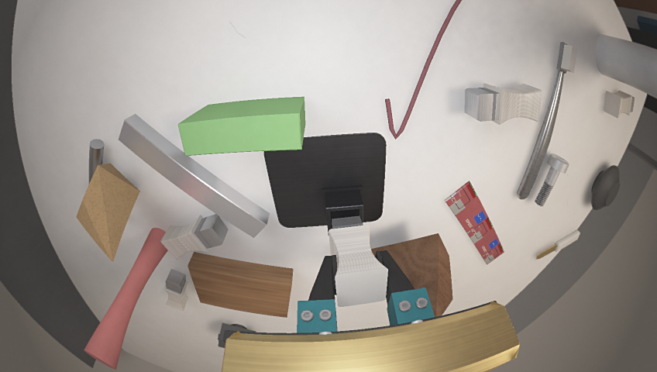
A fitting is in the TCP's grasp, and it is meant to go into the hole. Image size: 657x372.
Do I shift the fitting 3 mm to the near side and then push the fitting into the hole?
Not yet. Swing the fitting's rear end 3.6 degrees left and 10.5 degrees to the far side, pivoting on its tip. Then make that move, and guide it straight in.
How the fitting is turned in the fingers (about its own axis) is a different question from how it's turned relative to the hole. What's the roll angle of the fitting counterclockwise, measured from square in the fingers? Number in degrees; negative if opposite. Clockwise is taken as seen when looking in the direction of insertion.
0.4
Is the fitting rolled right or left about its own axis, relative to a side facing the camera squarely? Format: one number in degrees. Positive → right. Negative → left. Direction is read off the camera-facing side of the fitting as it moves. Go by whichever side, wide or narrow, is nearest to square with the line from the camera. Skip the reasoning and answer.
9.9
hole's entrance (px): x=345, y=221
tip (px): x=345, y=227
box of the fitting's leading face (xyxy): [333, 216, 357, 239]
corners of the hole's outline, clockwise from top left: x=330, y=211, x=359, y=209, x=359, y=230, x=331, y=232
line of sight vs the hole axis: 40.4 degrees
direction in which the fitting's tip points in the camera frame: [-0.07, -0.35, 0.93]
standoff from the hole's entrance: 3 mm
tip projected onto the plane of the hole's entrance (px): x=345, y=224
